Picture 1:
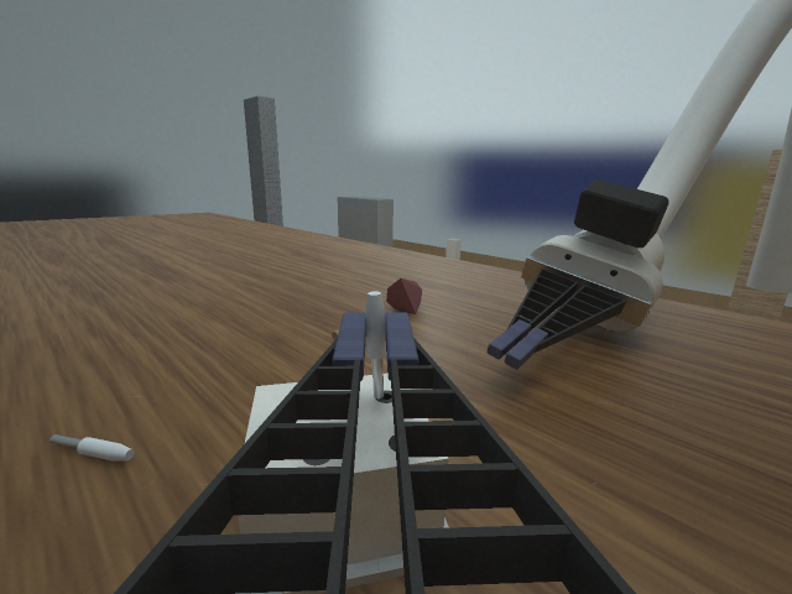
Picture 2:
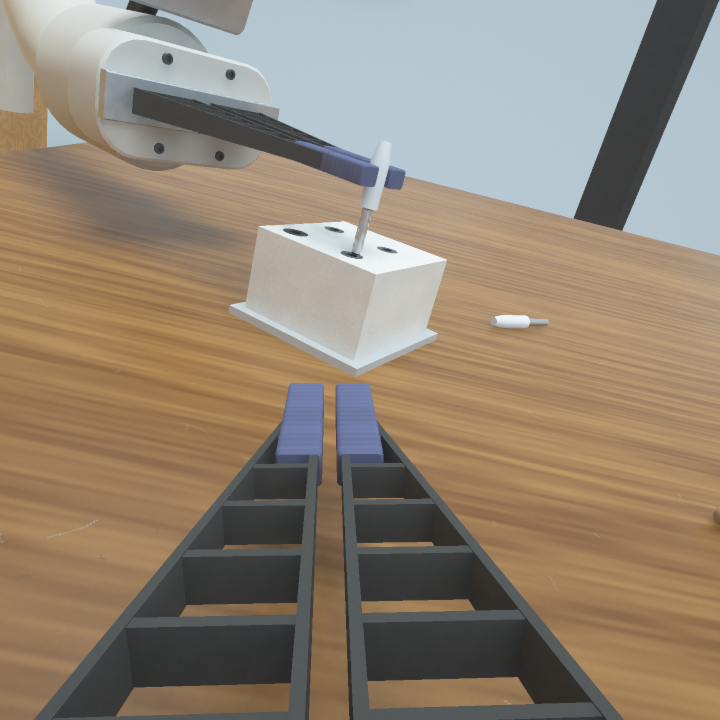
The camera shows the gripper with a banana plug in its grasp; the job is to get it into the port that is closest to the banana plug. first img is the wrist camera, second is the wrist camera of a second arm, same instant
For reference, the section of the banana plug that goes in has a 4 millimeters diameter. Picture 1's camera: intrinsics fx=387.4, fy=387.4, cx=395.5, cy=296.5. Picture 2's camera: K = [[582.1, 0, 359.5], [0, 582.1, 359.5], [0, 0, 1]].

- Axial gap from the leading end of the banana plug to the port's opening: 0.2 mm
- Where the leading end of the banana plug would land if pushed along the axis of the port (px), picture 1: (378, 397)
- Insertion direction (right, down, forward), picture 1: [-0.02, 0.96, 0.30]

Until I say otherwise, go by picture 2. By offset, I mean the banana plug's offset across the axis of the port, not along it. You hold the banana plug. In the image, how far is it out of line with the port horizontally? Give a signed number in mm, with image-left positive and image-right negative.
-1.4 mm
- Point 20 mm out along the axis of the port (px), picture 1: (387, 349)
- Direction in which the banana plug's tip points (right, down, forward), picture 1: [0.03, 0.95, 0.30]
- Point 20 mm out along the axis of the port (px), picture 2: (364, 202)
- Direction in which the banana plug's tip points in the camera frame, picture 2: [-0.26, 0.90, 0.36]
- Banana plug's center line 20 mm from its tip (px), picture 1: (376, 349)
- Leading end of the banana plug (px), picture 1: (378, 397)
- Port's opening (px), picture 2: (351, 255)

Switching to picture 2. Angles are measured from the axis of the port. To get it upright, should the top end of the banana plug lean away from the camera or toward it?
toward

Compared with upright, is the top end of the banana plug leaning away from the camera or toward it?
away
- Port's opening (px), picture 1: (386, 396)

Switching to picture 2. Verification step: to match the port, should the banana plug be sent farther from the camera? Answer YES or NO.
NO

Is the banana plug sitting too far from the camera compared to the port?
Yes

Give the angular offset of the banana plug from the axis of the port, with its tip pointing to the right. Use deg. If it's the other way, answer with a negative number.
-1

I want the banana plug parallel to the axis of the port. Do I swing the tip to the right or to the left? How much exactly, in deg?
1 degree right
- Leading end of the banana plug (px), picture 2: (355, 253)
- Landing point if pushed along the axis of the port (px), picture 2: (355, 254)

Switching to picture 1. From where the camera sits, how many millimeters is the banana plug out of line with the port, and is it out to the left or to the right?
2.9 mm, to the left
